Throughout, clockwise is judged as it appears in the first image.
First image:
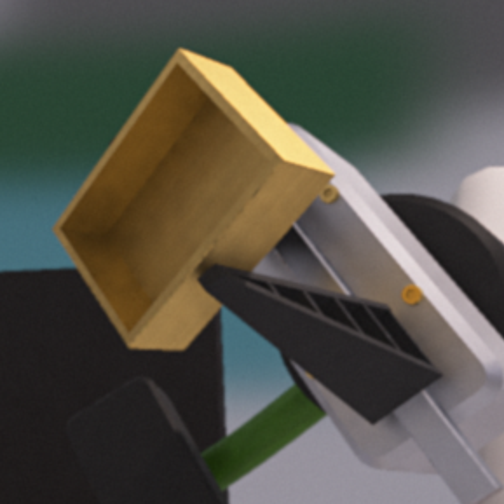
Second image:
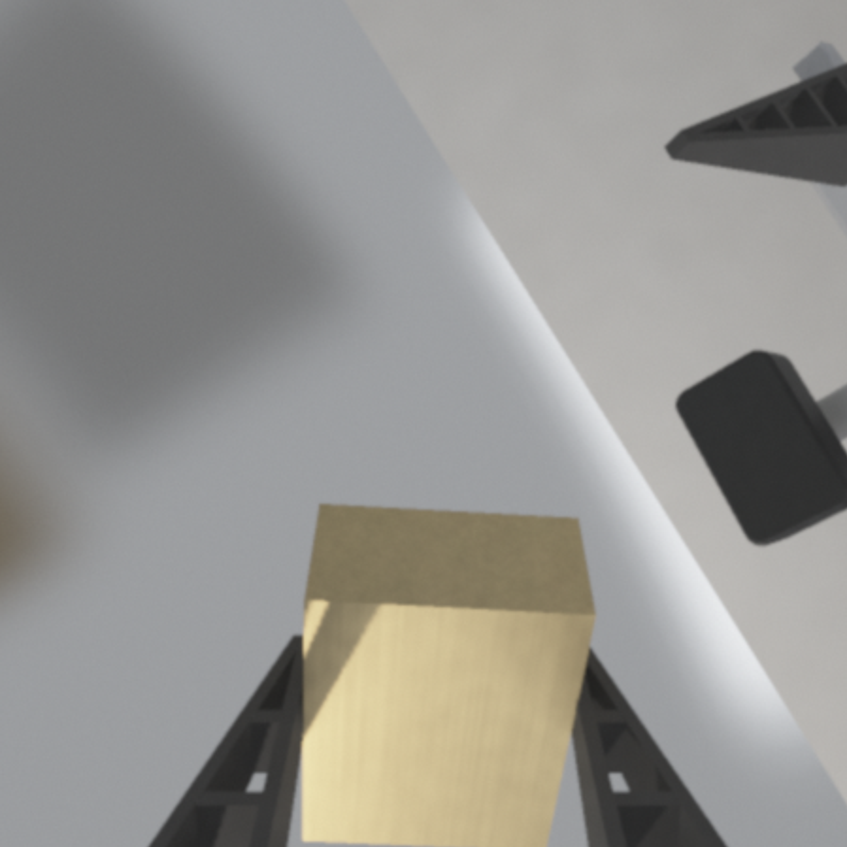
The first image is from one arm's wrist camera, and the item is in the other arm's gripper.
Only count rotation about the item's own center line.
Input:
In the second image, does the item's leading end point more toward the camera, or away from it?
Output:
Away
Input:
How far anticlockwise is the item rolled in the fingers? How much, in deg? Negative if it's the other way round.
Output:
+4.1
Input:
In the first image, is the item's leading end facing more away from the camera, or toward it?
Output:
Toward
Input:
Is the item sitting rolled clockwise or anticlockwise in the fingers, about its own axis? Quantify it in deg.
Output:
4.1 deg anticlockwise
